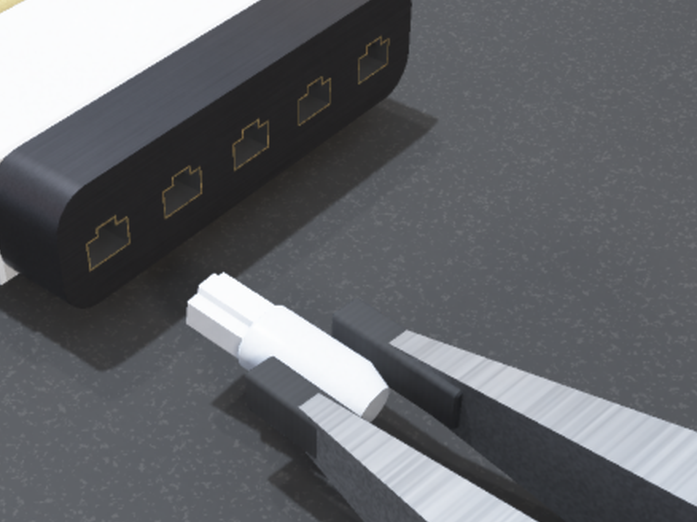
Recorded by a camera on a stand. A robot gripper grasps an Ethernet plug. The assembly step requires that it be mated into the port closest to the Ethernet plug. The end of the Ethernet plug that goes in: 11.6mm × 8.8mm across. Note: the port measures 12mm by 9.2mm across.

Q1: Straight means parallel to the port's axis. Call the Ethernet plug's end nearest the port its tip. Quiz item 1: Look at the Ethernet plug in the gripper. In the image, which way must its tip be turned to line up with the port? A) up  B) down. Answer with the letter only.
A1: B
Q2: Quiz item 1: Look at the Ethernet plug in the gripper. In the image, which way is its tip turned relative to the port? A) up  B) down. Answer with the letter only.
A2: A
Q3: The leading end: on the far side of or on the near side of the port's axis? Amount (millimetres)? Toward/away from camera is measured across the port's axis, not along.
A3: 0.2 mm to the near side
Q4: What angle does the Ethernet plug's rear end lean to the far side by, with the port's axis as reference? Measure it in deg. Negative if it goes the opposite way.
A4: +8
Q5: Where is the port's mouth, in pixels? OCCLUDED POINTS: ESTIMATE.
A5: (108, 243)
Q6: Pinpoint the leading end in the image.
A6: (204, 297)
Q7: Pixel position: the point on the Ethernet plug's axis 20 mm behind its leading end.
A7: (278, 346)
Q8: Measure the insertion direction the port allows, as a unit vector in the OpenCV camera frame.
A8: [-0.73, -0.44, 0.52]
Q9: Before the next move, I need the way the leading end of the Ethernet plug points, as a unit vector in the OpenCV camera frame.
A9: [-0.76, -0.52, 0.39]
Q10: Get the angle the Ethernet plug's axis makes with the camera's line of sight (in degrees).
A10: 66
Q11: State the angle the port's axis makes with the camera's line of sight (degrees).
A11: 53
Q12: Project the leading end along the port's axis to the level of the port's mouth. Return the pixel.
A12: (108, 243)
